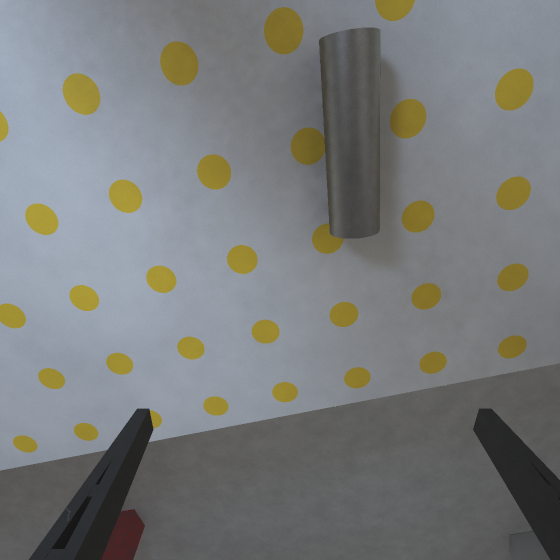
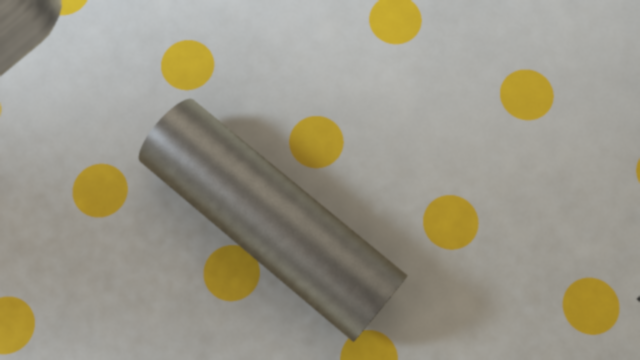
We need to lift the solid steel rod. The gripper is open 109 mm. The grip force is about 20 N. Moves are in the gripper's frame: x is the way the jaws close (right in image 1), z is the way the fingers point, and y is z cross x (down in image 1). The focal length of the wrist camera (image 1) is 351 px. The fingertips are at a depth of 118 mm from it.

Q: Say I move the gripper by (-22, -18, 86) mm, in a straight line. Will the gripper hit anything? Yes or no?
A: No

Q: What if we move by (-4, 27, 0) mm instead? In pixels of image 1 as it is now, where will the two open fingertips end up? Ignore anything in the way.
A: (150, 474) and (447, 474)

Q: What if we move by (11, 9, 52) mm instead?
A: (214, 351) and (441, 350)

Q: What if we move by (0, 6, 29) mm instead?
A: (177, 376) and (438, 376)

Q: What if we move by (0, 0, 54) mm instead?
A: (190, 332) and (418, 332)

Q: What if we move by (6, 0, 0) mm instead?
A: (169, 419) and (493, 419)

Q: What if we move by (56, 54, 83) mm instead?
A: (302, 382) and (480, 381)
